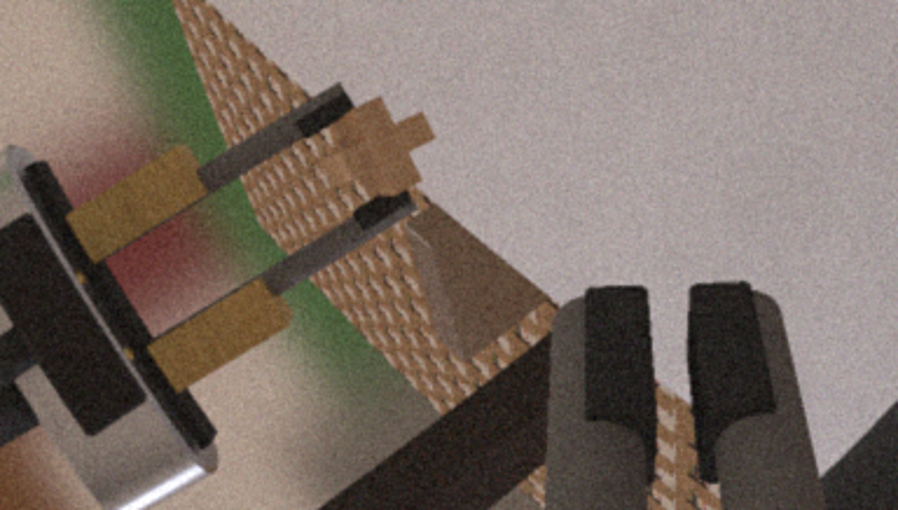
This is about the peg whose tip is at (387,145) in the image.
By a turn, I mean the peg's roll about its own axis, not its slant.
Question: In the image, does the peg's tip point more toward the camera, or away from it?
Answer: Toward

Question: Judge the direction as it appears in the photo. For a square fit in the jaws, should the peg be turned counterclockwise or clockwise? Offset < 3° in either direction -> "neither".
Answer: Counterclockwise

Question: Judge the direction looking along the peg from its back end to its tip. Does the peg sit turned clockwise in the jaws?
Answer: No
